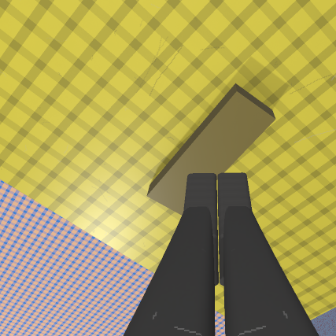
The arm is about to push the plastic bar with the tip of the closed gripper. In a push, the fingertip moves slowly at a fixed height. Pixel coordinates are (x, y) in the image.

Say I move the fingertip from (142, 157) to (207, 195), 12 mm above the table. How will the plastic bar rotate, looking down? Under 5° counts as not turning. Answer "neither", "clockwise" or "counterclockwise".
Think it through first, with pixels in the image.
In the image, it goes mostly right.
The center of mass is at (206, 154).
The push's line passes below the center of mass.
Pushing right, below the center of mass, turns it counterclockwise.
Answer: counterclockwise
